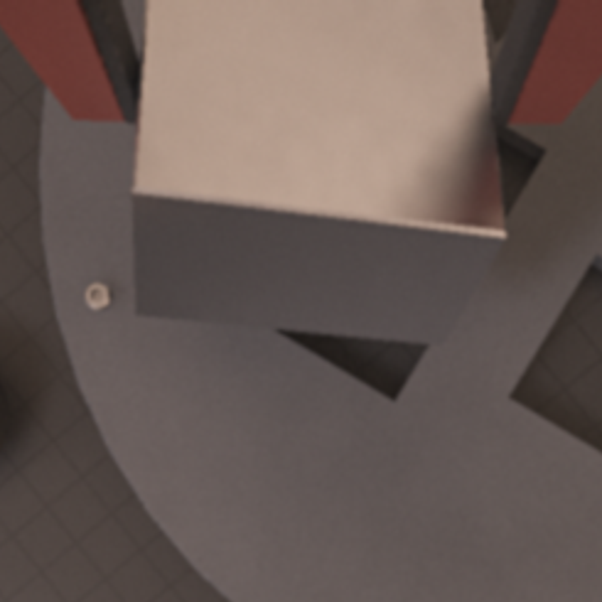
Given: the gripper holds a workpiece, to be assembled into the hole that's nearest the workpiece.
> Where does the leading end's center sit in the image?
(293, 206)

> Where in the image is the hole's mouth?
(347, 204)

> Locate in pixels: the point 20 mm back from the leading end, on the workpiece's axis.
(319, 87)

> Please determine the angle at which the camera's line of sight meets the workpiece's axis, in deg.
44 degrees

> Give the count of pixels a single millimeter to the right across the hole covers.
6.2

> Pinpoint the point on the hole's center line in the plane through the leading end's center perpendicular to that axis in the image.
(348, 166)

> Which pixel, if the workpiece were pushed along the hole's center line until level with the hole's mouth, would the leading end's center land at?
(297, 240)

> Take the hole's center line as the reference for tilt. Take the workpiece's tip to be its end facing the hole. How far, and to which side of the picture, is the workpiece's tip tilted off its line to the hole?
13° to the left

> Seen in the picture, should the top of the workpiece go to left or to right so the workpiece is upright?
left

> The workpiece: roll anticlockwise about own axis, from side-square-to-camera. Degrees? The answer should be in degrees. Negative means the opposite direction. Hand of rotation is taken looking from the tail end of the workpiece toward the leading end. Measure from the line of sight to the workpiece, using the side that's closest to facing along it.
10

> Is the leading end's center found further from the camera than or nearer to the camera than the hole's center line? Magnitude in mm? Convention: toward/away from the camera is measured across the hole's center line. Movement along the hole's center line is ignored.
nearer, 5.3 mm

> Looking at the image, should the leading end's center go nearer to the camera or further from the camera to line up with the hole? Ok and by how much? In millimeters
further, 5.3 mm

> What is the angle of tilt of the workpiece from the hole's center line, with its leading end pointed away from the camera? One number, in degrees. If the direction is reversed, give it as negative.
-19

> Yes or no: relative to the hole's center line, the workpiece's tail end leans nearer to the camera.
no

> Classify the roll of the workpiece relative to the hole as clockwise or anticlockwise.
anticlockwise
